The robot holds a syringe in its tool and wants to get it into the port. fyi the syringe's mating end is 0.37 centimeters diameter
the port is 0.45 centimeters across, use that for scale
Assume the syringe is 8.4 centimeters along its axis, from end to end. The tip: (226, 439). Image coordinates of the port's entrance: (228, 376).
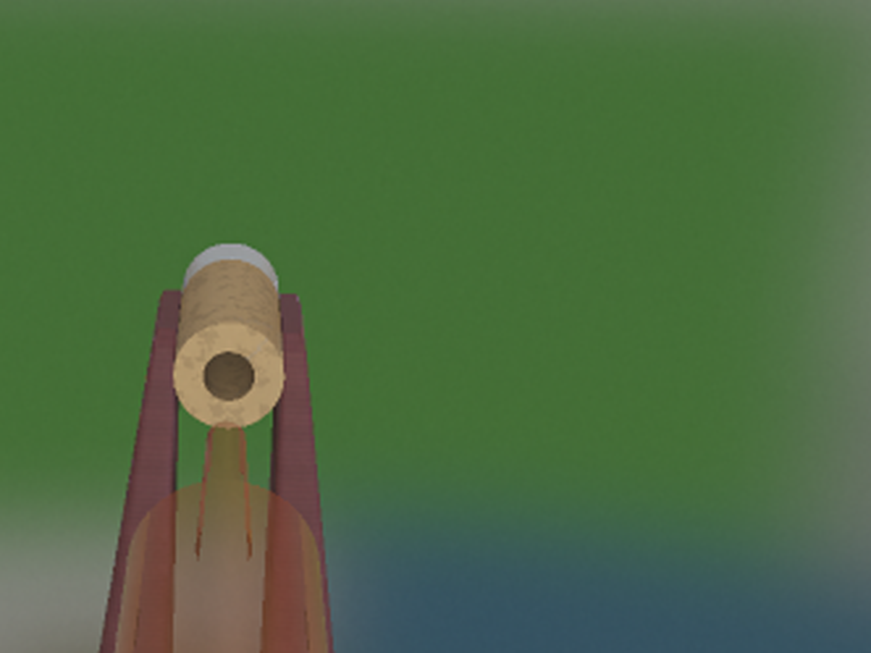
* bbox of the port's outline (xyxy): [203, 351, 254, 400]
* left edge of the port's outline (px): (202, 376)
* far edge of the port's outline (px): (228, 400)
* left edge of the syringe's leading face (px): (206, 439)
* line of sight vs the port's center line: 20°
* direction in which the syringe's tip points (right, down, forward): [0.01, -0.45, 0.89]
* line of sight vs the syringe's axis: 22°
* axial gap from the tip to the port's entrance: 22 mm
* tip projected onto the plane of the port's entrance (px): (228, 345)

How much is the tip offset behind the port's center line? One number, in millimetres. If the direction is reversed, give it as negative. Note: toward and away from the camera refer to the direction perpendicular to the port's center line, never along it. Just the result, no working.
-3

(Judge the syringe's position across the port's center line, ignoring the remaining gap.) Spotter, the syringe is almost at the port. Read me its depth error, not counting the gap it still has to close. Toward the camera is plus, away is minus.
+3 mm

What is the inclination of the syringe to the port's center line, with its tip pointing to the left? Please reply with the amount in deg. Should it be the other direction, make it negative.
0

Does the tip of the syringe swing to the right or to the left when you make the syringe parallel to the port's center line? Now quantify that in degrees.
0°
